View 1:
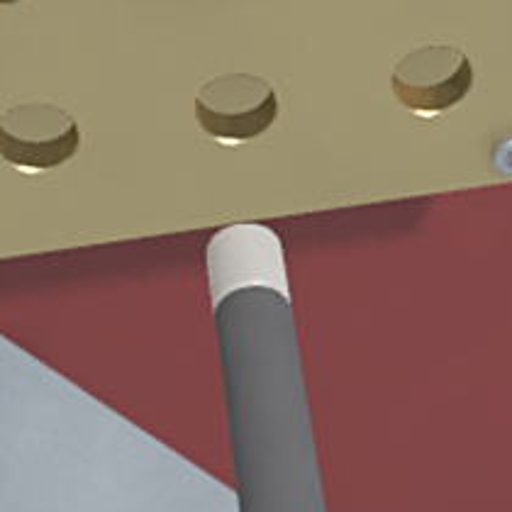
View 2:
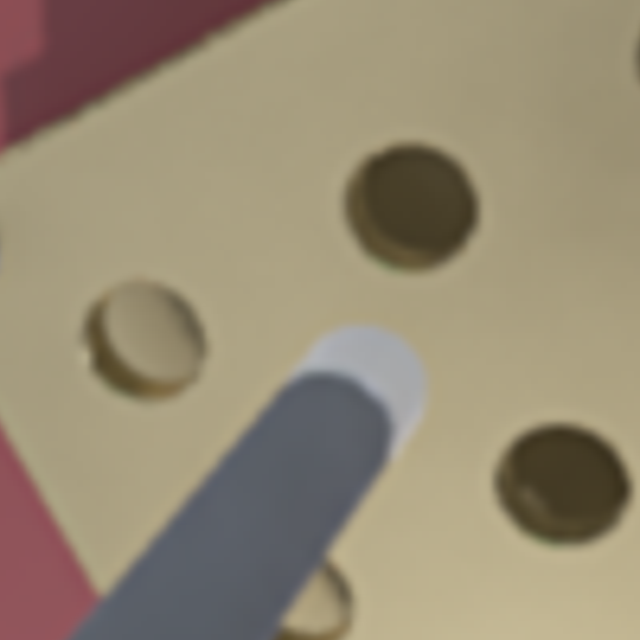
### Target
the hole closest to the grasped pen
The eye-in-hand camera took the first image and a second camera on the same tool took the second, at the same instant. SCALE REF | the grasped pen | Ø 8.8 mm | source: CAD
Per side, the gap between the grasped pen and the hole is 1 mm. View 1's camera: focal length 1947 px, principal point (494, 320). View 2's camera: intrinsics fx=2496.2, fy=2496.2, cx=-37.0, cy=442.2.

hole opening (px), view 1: (236, 109)
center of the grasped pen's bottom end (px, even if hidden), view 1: (242, 246)
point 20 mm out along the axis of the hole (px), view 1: (250, 205)
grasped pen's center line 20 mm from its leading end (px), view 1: (260, 364)
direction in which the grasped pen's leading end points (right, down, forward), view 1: [-0.19, -0.68, 0.71]
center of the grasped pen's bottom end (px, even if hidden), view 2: (367, 381)
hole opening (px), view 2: (410, 208)
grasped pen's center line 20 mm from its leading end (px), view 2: (295, 476)
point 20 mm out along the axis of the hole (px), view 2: (356, 273)
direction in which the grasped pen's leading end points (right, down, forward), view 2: [0.37, -0.32, 0.87]
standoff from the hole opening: 34 mm
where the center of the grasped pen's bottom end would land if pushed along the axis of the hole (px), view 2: (456, 257)
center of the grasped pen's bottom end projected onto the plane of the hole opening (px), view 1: (220, 79)

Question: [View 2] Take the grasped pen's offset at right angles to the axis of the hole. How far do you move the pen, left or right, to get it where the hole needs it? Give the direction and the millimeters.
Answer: 4 mm left

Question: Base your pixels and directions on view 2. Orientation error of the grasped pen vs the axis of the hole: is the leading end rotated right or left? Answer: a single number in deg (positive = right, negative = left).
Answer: 0.5

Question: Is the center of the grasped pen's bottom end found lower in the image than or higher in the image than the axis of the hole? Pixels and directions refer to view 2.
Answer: lower

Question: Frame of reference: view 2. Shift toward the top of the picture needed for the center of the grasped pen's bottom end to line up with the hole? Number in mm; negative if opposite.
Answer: 4

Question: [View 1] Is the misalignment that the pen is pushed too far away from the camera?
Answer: No

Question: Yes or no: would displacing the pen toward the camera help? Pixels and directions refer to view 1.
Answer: No
